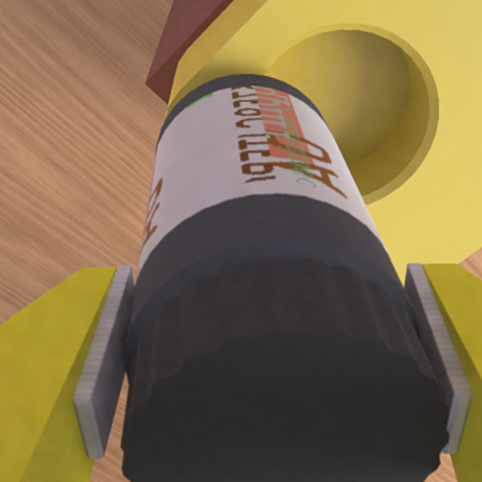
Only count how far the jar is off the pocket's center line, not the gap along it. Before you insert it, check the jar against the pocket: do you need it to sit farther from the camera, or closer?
Closer
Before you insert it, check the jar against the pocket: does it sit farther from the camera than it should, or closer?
Farther
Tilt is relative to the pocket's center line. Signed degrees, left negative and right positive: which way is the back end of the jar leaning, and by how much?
+2.3°
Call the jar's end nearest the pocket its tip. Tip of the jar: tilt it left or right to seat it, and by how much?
Right by 2.3°
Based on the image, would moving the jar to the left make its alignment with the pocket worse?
Yes
